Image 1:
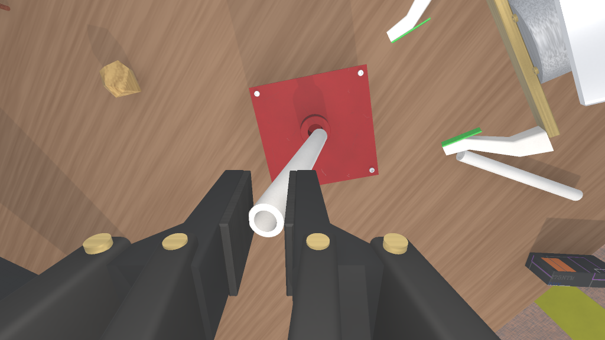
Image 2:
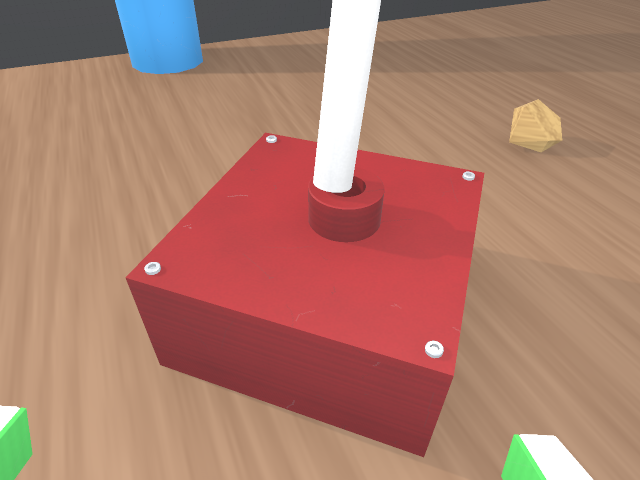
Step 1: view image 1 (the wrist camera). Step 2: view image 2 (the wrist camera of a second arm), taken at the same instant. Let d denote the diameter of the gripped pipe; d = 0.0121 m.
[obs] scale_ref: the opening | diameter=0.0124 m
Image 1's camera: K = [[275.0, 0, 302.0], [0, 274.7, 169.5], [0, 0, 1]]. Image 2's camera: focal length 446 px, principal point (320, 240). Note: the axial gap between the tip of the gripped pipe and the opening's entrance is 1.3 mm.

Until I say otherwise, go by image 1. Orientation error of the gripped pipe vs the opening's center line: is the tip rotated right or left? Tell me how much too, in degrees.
right, 10.5 deg
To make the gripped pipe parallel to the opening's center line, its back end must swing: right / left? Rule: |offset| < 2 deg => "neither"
right
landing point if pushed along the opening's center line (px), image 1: (319, 135)
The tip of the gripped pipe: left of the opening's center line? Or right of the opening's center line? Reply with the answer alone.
right
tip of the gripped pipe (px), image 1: (319, 136)
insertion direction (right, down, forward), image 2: [-0.01, 0.76, 0.65]
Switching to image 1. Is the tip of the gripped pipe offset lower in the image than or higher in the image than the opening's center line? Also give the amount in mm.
lower, 3.3 mm
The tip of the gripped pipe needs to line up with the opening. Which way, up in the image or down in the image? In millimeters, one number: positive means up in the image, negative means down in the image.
3.3
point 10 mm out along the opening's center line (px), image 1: (316, 134)
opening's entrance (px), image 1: (315, 131)
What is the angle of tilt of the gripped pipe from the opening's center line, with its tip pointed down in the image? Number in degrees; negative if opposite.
0.3
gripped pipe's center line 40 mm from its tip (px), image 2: (350, 46)
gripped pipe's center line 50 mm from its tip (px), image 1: (309, 152)
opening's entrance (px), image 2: (346, 185)
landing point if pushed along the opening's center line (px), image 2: (332, 187)
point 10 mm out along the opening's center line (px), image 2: (347, 157)
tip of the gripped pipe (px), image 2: (332, 183)
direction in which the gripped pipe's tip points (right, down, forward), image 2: [-0.11, 0.84, 0.53]
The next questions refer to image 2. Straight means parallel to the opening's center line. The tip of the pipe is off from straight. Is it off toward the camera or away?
toward
